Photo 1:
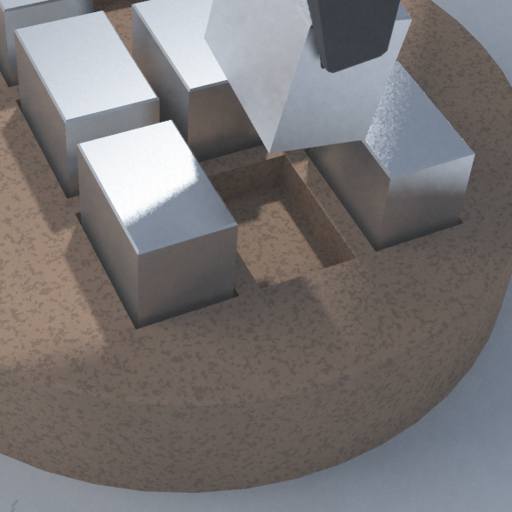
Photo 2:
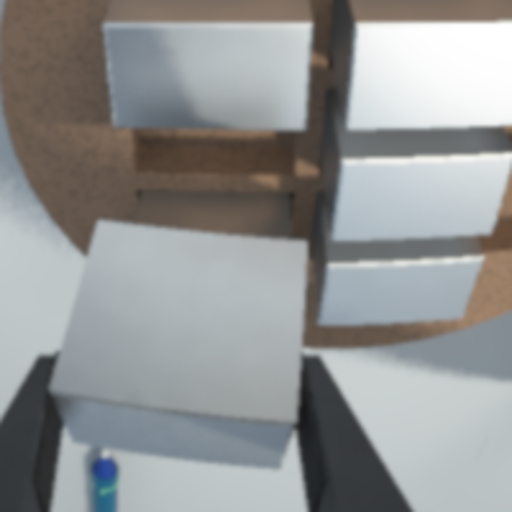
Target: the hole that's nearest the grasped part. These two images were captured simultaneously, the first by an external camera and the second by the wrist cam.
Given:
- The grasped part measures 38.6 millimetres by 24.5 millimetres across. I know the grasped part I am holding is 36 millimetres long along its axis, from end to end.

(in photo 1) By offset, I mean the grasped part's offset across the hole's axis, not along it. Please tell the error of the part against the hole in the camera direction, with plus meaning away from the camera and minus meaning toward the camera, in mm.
-1.3 mm

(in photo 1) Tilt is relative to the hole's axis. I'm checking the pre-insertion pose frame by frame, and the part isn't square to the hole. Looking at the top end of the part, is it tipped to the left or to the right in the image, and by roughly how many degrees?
To the right, about 9°

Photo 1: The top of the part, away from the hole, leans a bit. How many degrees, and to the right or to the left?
9° to the right

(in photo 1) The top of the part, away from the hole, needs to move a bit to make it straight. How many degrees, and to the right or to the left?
9° to the left

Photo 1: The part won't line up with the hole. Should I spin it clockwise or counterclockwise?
Spin it 2° counterclockwise.

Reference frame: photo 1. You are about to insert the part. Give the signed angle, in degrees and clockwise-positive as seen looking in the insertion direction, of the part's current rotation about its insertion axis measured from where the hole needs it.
+2°

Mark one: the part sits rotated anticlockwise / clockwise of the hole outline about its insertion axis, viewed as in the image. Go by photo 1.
clockwise

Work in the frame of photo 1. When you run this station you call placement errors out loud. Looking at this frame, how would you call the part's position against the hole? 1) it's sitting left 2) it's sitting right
1

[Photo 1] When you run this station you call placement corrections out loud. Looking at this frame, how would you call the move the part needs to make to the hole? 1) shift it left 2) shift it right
2

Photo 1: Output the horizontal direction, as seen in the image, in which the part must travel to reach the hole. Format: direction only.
right
